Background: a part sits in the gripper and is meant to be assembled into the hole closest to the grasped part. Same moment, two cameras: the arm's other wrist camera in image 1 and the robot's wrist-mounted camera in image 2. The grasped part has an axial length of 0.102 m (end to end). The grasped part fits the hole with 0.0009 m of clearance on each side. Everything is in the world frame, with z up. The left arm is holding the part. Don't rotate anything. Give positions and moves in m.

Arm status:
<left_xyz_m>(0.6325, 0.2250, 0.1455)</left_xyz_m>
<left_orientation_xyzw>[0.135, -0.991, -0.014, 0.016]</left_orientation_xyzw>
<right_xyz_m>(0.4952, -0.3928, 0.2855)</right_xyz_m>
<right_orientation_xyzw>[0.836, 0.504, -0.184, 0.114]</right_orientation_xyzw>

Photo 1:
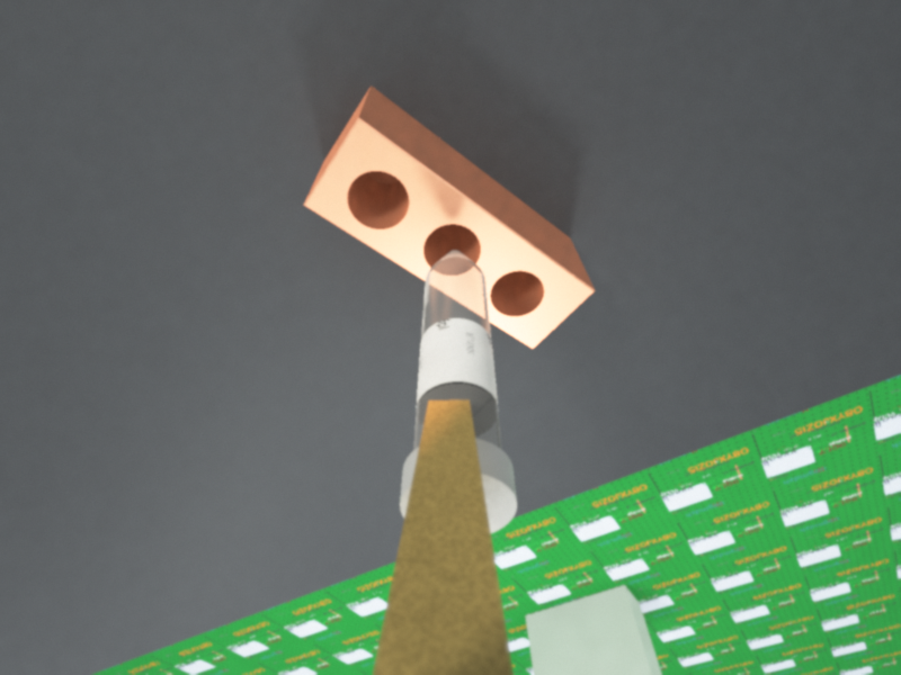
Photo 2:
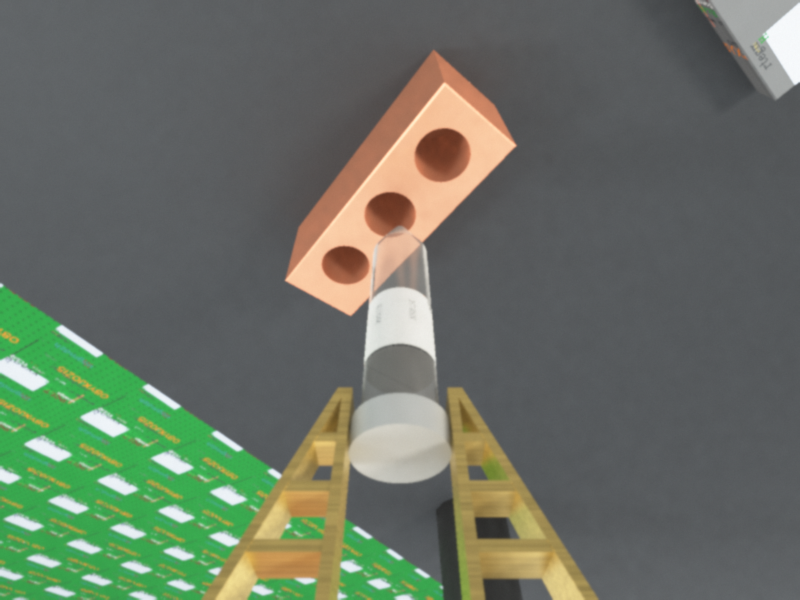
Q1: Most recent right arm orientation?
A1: [0.836, 0.504, -0.184, 0.114]
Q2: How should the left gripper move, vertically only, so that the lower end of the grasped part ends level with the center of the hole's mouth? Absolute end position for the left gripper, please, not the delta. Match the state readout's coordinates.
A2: (0.6325, 0.2250, 0.1340)
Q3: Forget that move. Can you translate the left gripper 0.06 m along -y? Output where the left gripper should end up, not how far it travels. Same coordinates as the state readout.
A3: (0.6325, 0.1650, 0.1455)
